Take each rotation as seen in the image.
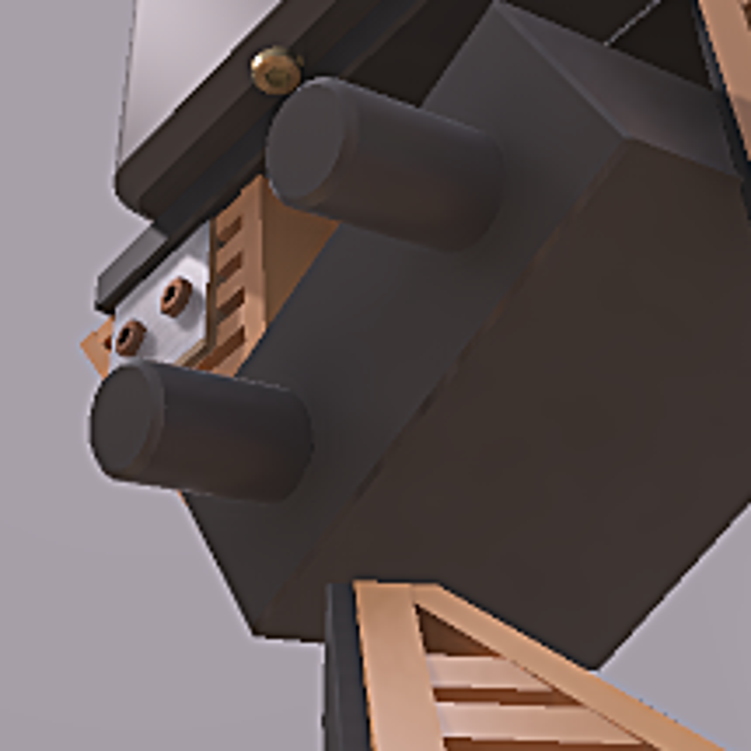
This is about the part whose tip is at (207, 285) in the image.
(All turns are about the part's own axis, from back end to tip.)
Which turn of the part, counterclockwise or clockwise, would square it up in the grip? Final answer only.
clockwise
